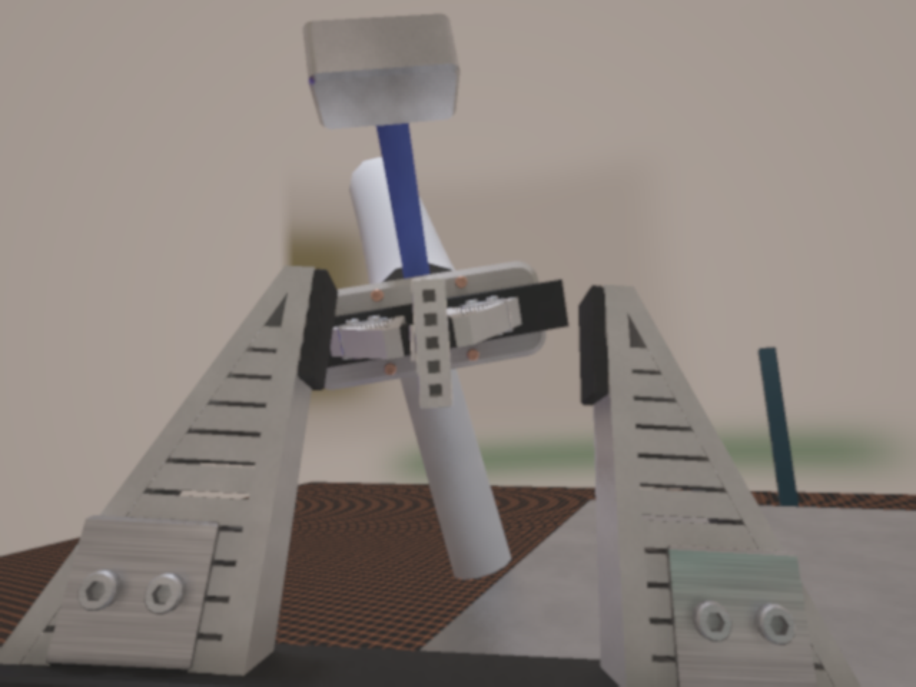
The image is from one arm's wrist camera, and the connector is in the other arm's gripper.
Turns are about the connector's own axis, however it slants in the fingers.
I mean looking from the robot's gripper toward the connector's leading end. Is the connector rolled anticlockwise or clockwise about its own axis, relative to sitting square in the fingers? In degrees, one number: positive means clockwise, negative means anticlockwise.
-6

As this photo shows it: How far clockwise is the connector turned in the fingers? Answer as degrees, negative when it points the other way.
+6

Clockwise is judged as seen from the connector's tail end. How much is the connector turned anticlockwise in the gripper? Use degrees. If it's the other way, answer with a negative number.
+6
